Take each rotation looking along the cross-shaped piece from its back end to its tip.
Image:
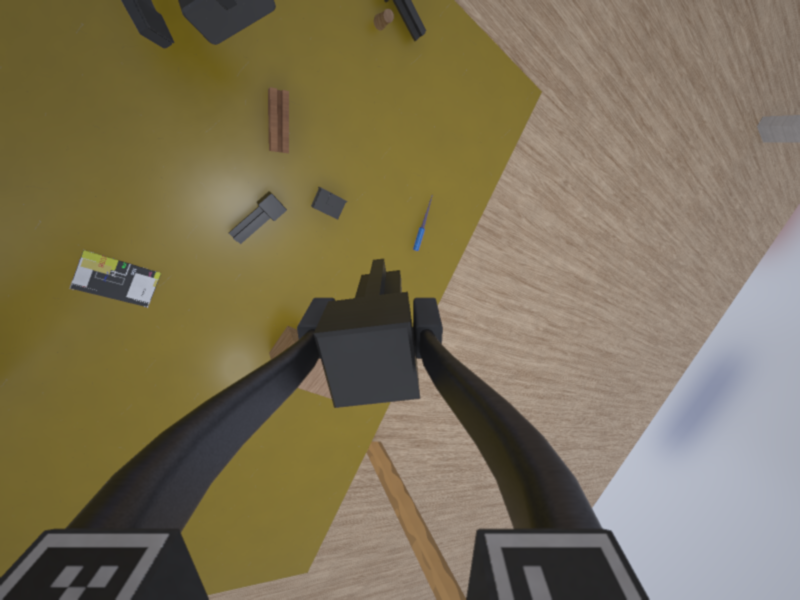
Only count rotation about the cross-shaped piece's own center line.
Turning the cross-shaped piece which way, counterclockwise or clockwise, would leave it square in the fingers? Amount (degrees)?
clockwise, 8°
